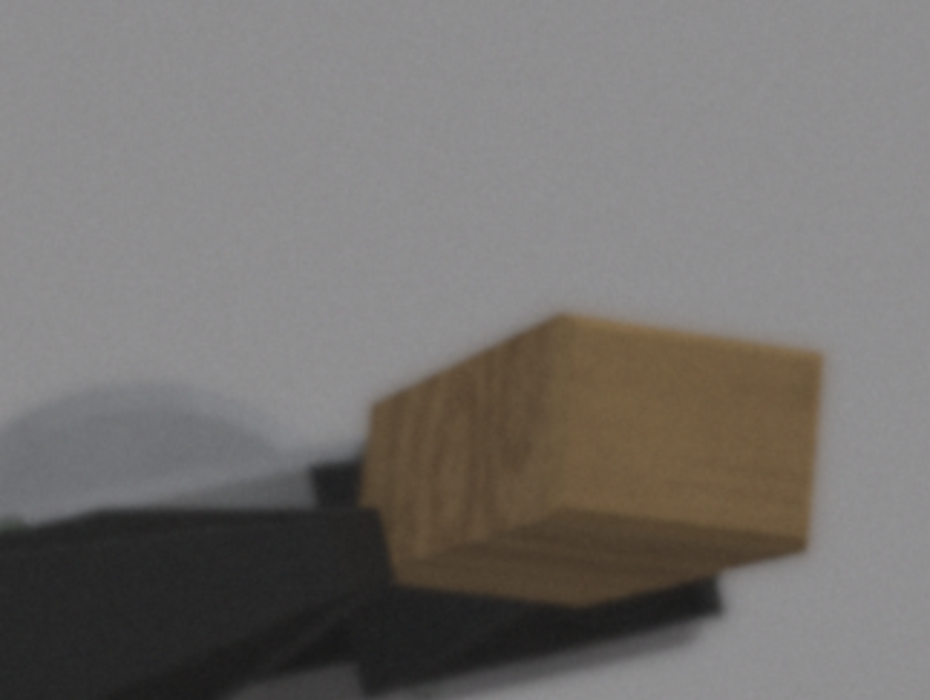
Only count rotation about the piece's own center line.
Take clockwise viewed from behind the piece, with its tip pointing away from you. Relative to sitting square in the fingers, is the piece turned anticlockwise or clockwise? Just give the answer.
Anticlockwise
